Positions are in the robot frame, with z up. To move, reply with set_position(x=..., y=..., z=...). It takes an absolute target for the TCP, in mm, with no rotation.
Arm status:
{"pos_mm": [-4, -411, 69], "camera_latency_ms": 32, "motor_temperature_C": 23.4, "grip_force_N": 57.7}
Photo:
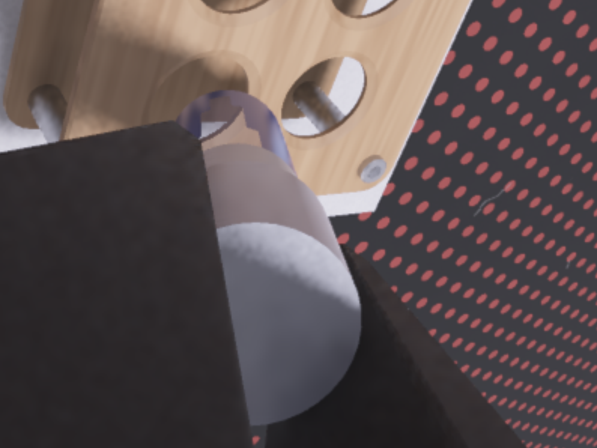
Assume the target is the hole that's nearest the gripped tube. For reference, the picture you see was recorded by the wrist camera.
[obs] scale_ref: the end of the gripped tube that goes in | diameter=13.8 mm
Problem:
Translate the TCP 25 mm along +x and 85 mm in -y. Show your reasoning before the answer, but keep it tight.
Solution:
Now at [-4, -411, 69]
Move by [25, -85, 0]
x: -4 + 25 = 21
y: -411 - 85 = -496
z: 69 + 0 = 69
Answer: set_position(x=21, y=-496, z=69)
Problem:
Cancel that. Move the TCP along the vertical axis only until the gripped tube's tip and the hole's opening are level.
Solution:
set_position(x=-4, y=-411, z=60)
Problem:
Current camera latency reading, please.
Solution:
32 ms
